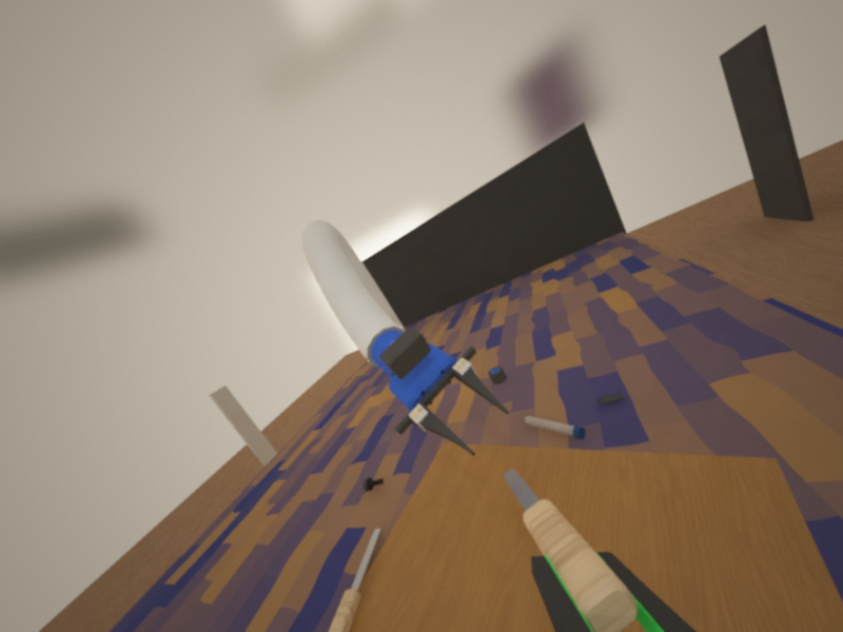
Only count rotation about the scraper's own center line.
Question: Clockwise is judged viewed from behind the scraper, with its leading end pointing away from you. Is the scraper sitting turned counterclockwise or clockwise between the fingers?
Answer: Counterclockwise
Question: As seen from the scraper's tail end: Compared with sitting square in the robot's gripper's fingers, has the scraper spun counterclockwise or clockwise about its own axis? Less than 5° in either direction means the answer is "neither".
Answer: Counterclockwise
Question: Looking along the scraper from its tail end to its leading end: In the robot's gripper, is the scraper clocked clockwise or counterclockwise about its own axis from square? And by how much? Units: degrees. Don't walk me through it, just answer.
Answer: Counterclockwise, 31°
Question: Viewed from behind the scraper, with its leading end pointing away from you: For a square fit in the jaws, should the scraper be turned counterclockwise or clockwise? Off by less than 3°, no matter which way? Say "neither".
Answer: Clockwise
